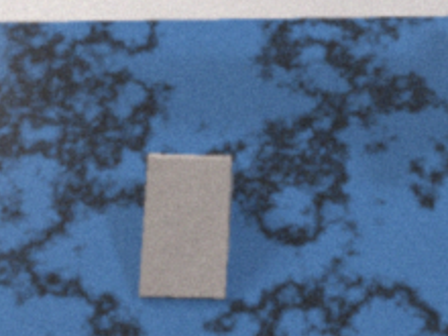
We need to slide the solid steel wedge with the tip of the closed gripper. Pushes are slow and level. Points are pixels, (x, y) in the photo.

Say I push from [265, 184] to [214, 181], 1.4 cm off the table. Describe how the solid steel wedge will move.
It slides, and turns counterclockwise by about 20° (seen from above).
